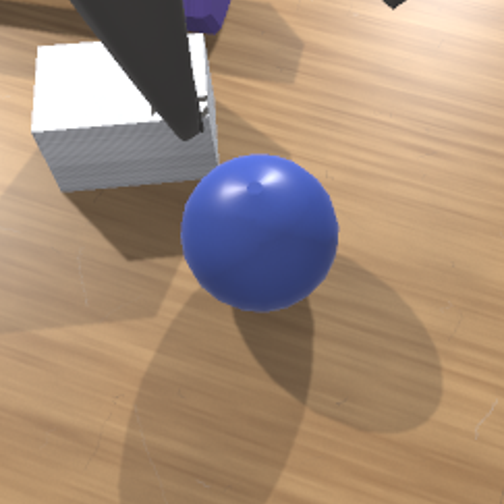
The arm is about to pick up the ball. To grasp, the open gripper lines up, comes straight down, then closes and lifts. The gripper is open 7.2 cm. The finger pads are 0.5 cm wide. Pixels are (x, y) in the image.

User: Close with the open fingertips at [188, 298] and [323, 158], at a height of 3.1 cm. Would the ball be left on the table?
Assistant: No.
